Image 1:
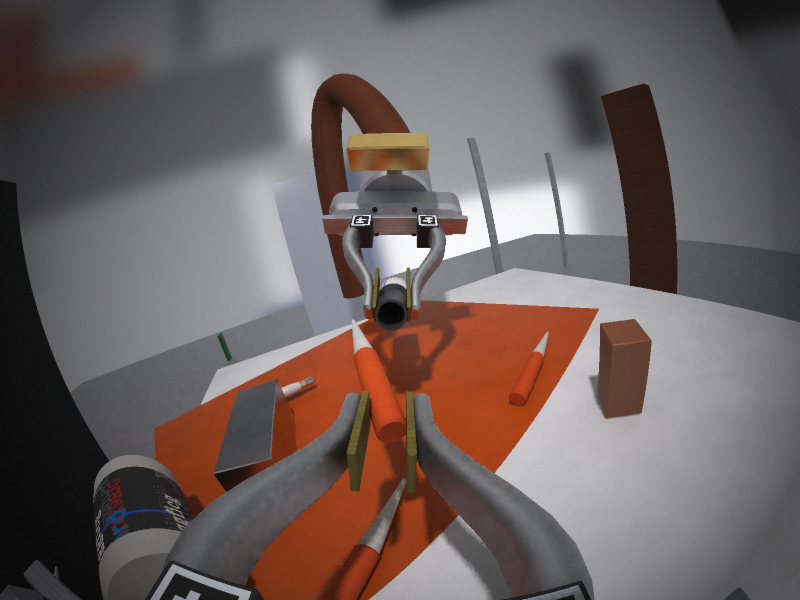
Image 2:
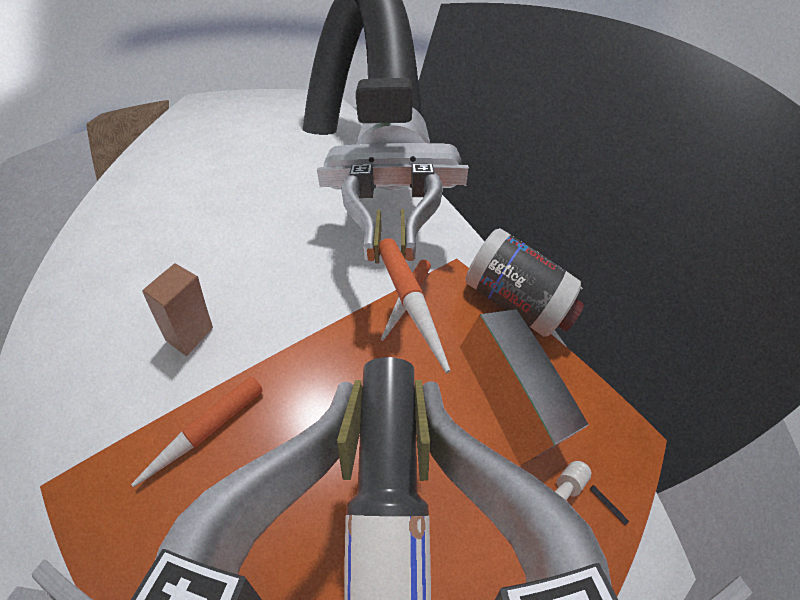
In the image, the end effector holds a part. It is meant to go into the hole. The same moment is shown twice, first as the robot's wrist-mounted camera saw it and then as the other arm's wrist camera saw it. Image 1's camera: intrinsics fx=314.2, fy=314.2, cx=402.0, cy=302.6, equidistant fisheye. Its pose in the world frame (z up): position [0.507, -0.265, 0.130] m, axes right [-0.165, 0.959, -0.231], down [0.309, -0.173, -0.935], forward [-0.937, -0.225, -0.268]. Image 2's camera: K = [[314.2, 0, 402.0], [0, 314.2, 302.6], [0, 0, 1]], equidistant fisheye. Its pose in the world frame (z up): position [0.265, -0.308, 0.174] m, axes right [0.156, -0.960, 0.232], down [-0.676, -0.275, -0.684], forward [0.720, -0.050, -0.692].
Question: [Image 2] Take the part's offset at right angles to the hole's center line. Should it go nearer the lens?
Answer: Yes
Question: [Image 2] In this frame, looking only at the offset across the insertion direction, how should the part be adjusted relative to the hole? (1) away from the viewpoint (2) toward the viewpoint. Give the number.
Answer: 2
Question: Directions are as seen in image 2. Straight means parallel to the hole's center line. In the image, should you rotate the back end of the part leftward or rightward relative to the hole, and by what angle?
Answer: Rightward, 16°
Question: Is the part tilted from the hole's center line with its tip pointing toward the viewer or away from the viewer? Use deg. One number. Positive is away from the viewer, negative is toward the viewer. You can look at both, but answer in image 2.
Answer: -9
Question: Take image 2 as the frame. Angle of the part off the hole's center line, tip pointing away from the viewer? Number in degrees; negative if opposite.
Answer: -9
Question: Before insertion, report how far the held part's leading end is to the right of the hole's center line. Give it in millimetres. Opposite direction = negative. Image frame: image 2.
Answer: +23.0
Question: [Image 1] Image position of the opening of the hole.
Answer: (391, 315)
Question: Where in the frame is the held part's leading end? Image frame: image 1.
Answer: (353, 321)
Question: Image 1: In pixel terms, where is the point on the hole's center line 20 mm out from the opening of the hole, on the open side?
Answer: (389, 323)
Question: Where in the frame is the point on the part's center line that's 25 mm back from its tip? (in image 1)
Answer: (359, 339)
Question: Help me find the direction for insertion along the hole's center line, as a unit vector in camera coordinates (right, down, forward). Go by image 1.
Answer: [0.00, -0.18, 0.98]
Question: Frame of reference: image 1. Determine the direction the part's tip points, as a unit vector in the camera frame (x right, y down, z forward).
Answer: [-0.27, -0.33, 0.90]
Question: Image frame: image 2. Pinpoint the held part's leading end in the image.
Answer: (448, 371)
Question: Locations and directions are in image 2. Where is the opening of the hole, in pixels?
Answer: (388, 369)
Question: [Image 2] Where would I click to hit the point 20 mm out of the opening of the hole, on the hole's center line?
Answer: (389, 326)
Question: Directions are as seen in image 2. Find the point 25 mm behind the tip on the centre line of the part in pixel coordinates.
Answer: (427, 328)
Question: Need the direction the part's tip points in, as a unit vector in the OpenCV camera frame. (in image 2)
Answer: [0.28, 0.63, -0.72]
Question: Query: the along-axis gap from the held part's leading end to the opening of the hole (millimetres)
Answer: 0.5
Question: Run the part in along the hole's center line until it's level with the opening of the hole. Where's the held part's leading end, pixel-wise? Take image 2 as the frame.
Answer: (448, 372)
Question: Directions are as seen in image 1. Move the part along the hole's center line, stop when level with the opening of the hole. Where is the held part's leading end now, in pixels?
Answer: (353, 321)
